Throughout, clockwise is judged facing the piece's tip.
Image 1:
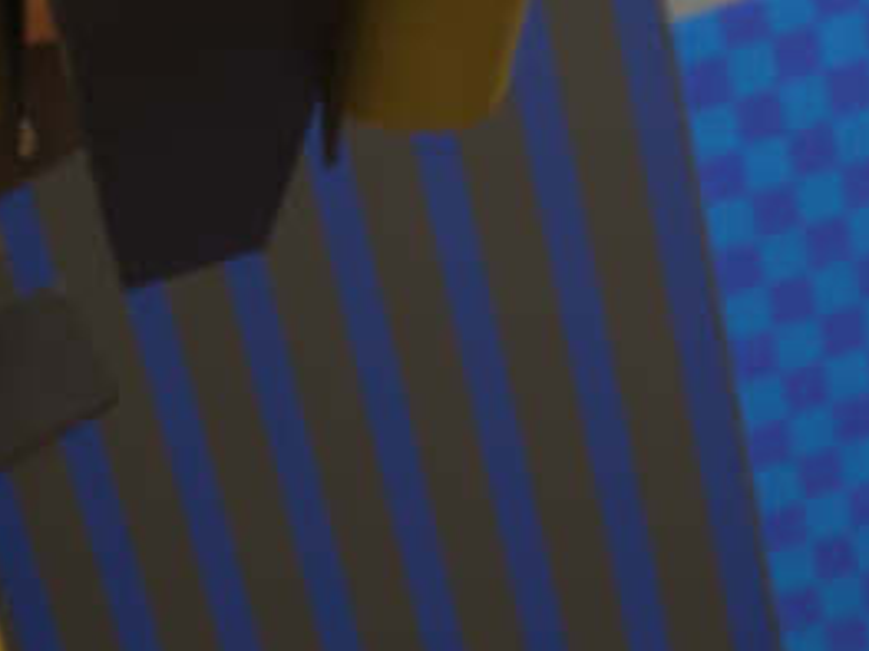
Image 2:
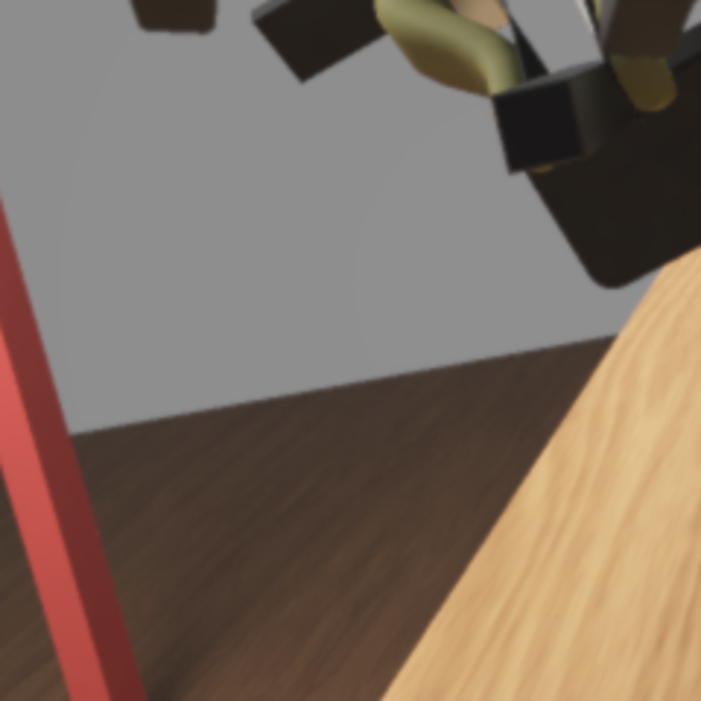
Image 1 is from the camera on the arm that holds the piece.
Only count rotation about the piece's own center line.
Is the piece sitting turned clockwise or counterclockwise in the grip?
clockwise

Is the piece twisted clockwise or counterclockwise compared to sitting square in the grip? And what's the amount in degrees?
16° clockwise
